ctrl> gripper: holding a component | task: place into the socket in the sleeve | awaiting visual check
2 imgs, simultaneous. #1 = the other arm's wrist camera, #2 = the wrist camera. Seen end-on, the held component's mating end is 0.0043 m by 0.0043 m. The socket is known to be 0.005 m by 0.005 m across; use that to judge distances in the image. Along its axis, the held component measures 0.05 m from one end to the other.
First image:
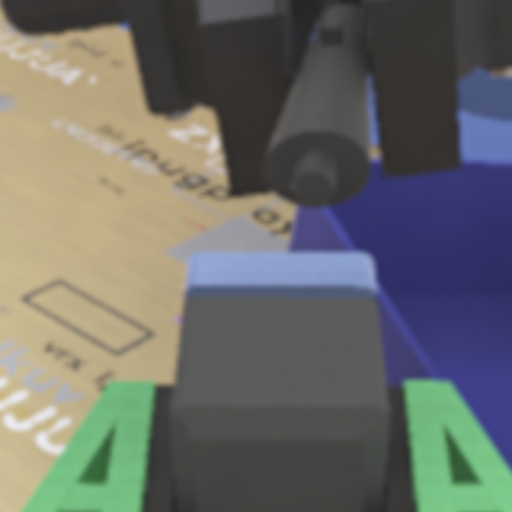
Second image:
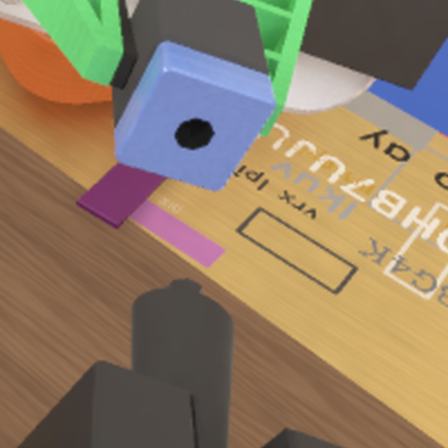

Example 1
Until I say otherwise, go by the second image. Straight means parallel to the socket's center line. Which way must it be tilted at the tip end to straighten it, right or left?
left

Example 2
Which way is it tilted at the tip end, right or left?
right

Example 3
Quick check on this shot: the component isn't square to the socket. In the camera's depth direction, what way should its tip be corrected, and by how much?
Toward the camera, 3°

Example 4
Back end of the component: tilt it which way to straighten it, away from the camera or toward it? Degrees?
Away from the camera, 3°

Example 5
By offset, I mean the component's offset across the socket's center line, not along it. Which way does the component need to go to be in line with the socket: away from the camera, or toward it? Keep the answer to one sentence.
It needs to go away from the camera.

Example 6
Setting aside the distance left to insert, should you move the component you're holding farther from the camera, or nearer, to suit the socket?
Farther

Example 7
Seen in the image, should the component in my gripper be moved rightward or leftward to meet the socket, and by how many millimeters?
Rightward, 4 mm
